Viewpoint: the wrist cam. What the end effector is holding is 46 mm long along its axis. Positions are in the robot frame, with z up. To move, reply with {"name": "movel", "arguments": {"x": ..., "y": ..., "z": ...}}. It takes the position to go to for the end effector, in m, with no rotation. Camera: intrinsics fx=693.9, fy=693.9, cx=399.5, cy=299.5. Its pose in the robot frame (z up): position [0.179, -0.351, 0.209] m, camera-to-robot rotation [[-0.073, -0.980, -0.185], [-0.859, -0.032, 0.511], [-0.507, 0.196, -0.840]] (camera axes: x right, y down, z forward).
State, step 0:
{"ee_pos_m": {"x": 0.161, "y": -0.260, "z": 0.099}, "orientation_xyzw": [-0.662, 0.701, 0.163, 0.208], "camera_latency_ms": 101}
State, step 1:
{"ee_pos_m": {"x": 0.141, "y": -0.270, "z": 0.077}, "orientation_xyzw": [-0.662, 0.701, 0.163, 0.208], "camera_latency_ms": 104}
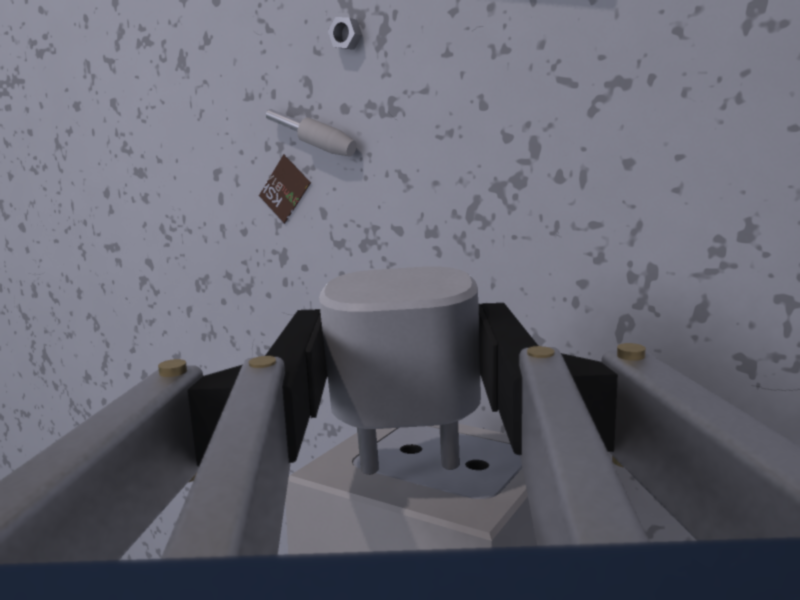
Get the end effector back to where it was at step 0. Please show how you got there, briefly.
Now at {"x": 0.141, "y": -0.270, "z": 0.077}
Move by {"x": 0.020, "y": 0.010, "z": 0.022}
x: 0.141 + 0.020 = 0.161
y: -0.270 + 0.010 = -0.260
z: 0.077 + 0.022 = 0.099
So: {"name": "movel", "arguments": {"x": 0.161, "y": -0.260, "z": 0.099}}
